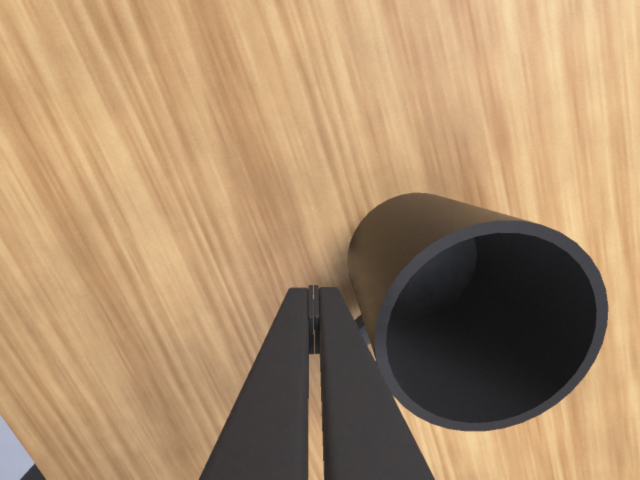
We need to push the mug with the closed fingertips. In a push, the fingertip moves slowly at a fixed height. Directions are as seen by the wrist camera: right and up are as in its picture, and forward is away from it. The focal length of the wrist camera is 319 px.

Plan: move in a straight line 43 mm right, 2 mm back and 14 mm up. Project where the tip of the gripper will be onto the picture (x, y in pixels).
(436, 263)

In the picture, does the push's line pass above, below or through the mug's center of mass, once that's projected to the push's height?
Above it

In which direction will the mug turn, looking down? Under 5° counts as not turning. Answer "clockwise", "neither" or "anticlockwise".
clockwise
